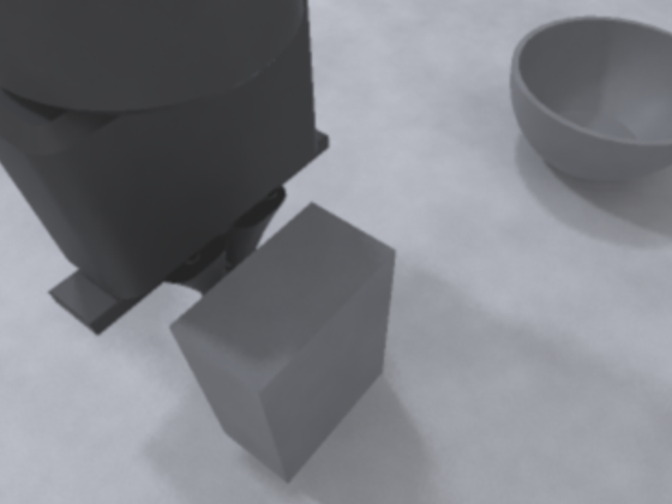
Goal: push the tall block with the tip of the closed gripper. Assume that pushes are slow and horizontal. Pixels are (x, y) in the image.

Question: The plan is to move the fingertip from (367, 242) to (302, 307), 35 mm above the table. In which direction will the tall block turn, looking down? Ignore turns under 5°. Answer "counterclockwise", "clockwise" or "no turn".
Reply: counterclockwise
